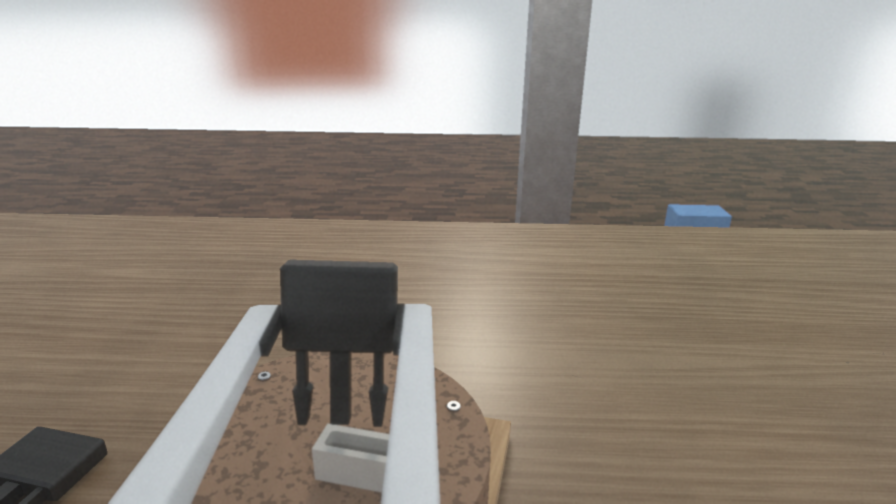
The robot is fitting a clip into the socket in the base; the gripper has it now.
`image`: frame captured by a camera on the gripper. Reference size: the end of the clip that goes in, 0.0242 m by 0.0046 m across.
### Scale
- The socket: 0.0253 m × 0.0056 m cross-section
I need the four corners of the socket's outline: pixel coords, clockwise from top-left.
(331, 430), (423, 446), (417, 462), (322, 444)

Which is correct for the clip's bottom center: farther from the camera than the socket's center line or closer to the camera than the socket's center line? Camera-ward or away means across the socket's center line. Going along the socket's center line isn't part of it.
Farther

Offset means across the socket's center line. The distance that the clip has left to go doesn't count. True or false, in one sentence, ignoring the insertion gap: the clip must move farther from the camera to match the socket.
False, it must not move farther from the camera.

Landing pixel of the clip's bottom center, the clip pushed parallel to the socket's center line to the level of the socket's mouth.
(342, 433)

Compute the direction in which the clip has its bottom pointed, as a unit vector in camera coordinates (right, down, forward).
[-0.03, 0.98, 0.22]

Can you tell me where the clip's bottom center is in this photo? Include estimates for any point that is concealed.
(341, 421)

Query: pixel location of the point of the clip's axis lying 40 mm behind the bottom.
(339, 273)

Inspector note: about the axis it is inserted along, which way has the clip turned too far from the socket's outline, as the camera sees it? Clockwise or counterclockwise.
counterclockwise

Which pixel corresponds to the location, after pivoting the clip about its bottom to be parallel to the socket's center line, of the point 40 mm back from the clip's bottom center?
(330, 285)

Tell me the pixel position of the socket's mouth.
(373, 445)

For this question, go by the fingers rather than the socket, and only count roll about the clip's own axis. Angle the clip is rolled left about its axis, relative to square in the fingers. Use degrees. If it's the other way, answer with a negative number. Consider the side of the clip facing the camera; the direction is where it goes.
0

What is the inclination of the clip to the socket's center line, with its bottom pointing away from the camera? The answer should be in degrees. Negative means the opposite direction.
-11

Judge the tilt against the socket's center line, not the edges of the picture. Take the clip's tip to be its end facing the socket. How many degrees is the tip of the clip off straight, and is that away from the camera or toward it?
11°, toward the camera

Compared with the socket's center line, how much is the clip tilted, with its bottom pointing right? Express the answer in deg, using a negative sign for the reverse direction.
-3

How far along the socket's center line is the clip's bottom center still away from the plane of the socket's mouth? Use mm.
4.1 mm
